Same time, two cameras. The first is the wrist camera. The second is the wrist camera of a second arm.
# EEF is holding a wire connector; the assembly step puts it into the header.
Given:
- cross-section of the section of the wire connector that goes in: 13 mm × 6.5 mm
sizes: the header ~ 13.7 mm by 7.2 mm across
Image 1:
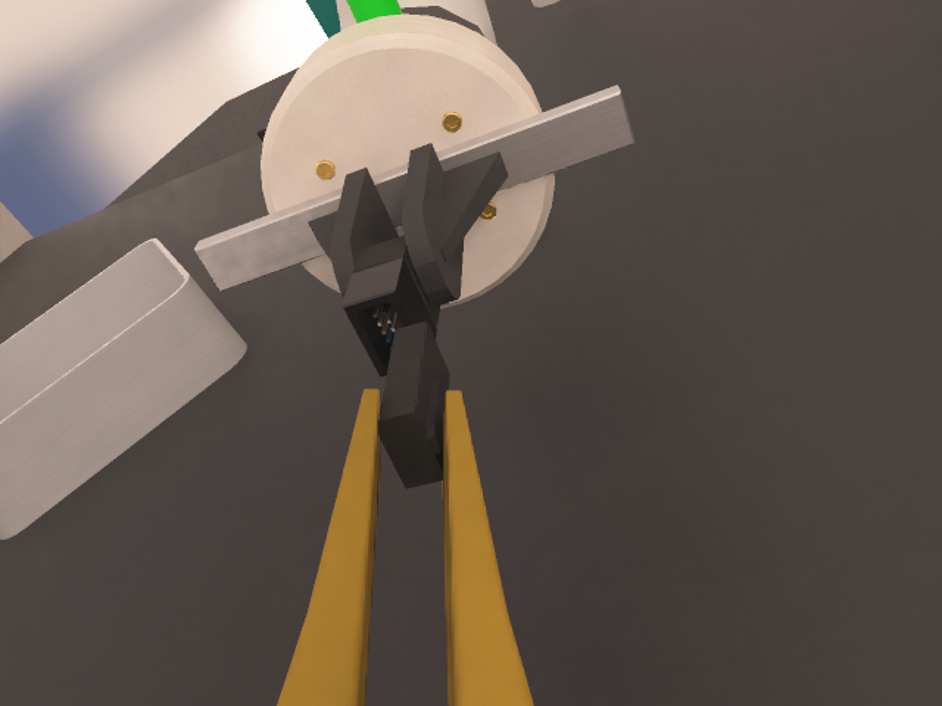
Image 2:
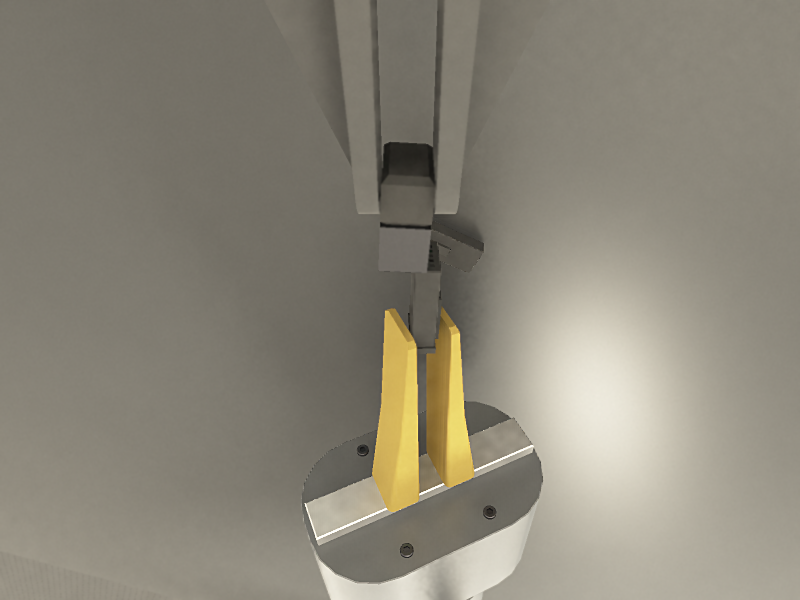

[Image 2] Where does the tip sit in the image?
(426, 255)
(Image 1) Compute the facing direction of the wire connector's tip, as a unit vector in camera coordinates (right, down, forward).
[0.03, -0.56, 0.83]
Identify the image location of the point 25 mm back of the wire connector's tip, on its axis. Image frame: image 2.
(421, 327)
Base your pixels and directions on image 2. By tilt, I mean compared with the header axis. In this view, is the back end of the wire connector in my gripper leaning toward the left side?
No
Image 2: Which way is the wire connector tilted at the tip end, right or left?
Left
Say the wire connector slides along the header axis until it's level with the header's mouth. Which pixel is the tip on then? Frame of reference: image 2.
(428, 243)
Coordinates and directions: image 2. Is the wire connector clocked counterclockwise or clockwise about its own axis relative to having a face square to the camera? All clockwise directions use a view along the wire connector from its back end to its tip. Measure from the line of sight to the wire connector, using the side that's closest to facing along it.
clockwise
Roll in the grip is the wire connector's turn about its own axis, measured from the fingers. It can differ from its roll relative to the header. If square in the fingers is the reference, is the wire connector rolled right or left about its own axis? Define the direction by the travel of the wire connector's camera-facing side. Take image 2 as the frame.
left
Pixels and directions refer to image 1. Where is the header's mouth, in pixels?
(387, 335)
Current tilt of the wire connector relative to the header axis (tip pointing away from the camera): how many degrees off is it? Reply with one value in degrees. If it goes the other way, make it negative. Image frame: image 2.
0
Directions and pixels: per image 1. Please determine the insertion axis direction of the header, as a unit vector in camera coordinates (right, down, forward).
[0.05, -0.57, 0.82]
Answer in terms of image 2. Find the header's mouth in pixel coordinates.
(402, 250)
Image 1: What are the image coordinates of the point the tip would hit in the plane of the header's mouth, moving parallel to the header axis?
(424, 341)
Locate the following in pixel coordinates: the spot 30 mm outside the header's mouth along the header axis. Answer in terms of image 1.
(363, 439)
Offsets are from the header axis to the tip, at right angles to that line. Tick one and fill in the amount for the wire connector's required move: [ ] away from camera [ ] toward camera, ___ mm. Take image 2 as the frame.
Toward camera, 3.8 mm
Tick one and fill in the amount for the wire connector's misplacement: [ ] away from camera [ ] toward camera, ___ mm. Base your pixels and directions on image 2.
Away from camera, 3.8 mm
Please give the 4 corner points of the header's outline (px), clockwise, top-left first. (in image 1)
(354, 312), (390, 301), (419, 358), (385, 368)
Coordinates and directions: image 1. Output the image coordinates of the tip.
(423, 352)
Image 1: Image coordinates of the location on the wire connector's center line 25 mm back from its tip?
(411, 439)
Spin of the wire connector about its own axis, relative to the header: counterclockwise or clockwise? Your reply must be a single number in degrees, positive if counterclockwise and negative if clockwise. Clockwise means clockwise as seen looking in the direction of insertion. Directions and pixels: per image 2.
-2
